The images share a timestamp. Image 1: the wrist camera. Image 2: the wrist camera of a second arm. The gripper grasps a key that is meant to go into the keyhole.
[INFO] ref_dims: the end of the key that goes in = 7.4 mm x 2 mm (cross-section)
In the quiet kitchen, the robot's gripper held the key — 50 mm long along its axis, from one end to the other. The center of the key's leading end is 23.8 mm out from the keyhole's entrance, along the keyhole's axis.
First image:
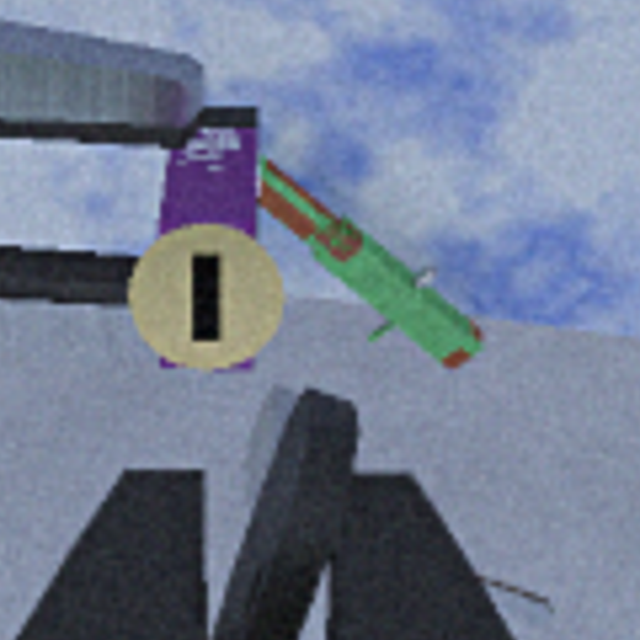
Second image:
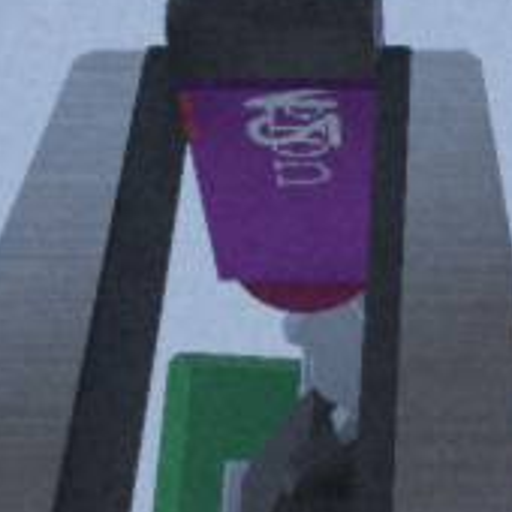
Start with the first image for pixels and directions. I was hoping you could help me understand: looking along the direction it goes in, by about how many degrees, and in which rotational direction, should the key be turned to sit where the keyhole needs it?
19° counterclockwise

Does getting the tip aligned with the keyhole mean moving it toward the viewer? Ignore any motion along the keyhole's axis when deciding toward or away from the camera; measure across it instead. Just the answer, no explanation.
Yes

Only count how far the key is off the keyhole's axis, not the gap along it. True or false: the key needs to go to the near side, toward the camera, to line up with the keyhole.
True

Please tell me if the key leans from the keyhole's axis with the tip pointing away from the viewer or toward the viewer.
Away

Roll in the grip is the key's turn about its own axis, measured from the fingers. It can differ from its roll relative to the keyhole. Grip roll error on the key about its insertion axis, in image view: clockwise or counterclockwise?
clockwise

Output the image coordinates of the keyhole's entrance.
[206, 297]

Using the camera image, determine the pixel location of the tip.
[269, 423]

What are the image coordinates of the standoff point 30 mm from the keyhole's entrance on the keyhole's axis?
[196, 434]

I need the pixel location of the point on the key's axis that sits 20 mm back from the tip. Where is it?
[271, 490]

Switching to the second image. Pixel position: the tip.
[310, 305]

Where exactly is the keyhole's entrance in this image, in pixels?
[308, 235]

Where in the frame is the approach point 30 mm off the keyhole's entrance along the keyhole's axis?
[330, 390]

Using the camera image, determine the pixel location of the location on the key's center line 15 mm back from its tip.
[345, 371]

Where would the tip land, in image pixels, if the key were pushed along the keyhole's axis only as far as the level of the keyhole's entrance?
[291, 175]

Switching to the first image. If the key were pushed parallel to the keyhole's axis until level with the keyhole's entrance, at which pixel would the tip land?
[270, 316]

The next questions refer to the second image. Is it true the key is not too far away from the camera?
No

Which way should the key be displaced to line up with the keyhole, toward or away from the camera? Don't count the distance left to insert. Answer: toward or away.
toward

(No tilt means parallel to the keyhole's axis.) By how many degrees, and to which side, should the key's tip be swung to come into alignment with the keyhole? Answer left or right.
9 degrees, right

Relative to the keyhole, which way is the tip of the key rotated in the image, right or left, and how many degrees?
Left, 9 degrees
